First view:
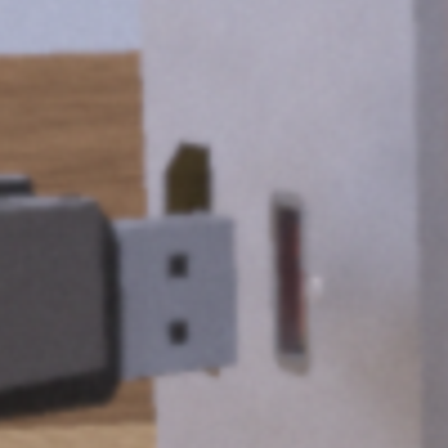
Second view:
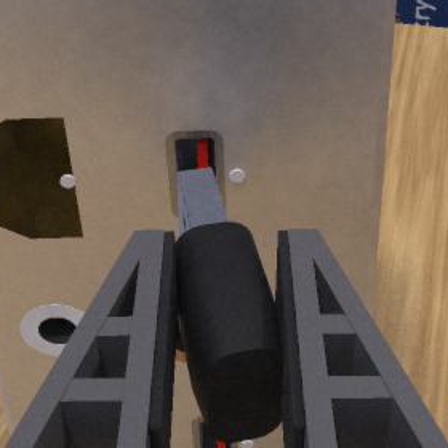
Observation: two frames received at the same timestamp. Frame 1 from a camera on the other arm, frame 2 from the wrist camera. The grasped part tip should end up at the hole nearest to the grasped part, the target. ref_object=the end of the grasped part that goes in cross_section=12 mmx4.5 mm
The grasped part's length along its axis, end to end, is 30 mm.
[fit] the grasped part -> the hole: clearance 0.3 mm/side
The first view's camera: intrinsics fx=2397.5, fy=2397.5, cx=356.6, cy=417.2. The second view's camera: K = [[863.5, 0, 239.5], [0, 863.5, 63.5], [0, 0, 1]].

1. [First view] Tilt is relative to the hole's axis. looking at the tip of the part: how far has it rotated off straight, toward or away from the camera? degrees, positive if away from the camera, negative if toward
+11°

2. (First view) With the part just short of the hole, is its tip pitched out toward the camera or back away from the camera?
Back away from the camera

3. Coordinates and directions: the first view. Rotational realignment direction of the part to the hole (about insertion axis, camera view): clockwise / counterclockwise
counterclockwise
